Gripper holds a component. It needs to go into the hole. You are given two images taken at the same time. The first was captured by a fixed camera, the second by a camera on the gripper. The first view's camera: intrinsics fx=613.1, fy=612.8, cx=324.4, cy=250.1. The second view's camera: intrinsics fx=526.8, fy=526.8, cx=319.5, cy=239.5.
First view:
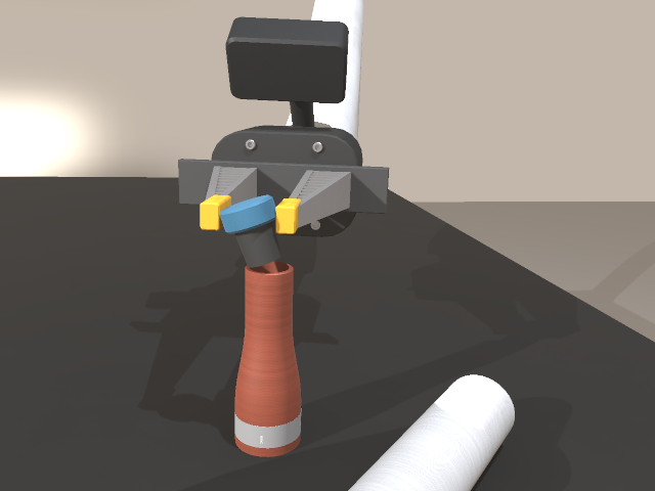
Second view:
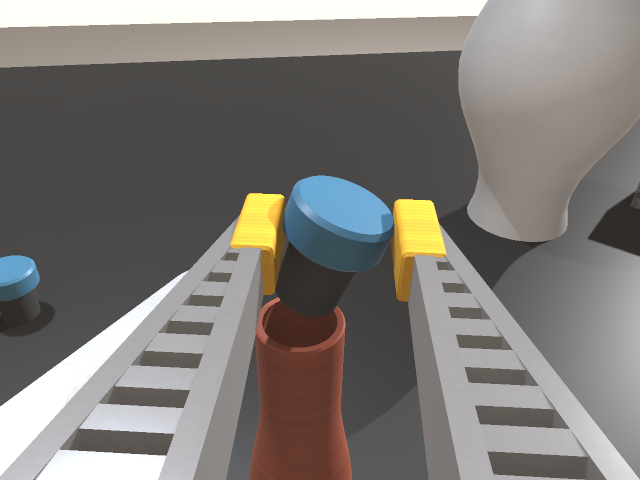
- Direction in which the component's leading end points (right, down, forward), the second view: [-0.34, 0.78, 0.53]
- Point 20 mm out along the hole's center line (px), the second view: (299, 240)
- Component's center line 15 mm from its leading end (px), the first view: (252, 224)
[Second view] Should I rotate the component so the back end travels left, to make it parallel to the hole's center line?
Yes
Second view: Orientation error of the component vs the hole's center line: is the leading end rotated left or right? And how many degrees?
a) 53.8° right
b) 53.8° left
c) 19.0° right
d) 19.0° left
d
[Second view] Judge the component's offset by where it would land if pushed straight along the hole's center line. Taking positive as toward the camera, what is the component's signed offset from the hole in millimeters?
-4.2 mm
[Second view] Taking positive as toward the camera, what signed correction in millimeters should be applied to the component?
+4.2 mm
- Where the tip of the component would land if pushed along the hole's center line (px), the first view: (264, 270)
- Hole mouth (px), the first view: (269, 267)
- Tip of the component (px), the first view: (264, 260)
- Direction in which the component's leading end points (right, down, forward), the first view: [0.30, 0.93, 0.21]
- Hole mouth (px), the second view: (300, 320)
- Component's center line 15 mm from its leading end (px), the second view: (331, 238)
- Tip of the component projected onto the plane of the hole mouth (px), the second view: (306, 307)
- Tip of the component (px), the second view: (306, 293)
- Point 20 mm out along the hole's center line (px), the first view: (269, 217)
